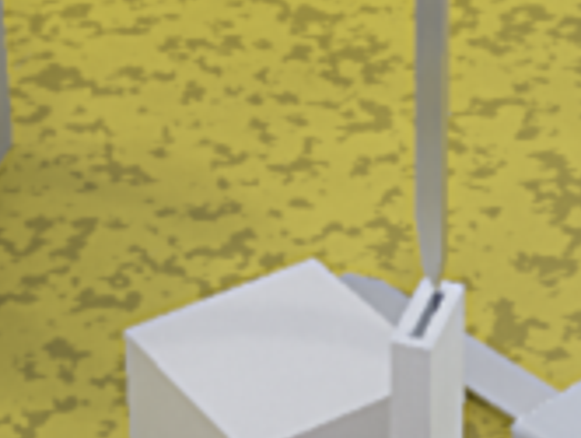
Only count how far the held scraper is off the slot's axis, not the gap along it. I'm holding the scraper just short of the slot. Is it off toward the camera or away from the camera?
It's off away from the camera.

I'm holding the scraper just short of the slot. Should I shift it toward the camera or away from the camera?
I should shift it toward the camera.

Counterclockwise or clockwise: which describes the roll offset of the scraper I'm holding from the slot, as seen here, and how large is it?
Counterclockwise, 36°.
